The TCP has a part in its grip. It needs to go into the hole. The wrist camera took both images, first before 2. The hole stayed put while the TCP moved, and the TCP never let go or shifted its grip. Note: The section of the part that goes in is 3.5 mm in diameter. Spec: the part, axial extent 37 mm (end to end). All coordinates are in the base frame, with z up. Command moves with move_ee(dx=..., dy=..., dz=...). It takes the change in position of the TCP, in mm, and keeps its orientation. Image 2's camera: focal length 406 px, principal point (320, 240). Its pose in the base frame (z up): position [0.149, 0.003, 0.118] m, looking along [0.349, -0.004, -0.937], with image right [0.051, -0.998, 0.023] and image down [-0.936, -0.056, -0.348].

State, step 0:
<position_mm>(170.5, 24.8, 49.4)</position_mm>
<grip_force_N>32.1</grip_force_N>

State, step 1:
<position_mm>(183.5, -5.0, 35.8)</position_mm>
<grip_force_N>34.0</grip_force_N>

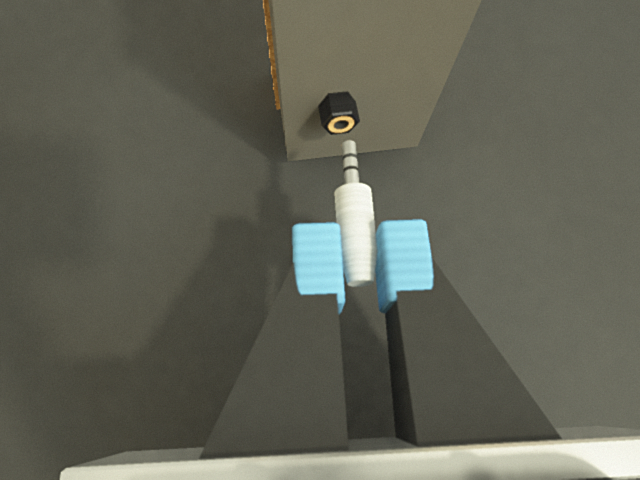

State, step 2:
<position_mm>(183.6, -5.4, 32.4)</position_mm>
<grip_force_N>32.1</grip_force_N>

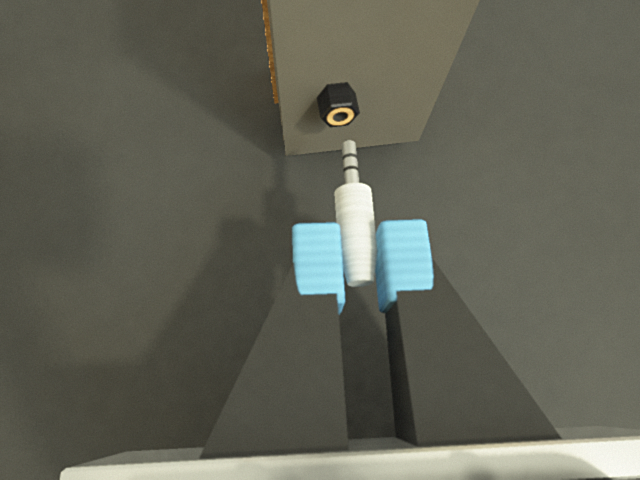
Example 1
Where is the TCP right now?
(183.6, -5.4, 32.4)
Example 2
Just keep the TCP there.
move_ee(dx=0.0, dy=0.0, dz=0.0)
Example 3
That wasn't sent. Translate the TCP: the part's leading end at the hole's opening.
move_ee(dx=6.4, dy=2.4, dz=1.9)
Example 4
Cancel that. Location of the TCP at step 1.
(183.5, -5.0, 35.8)
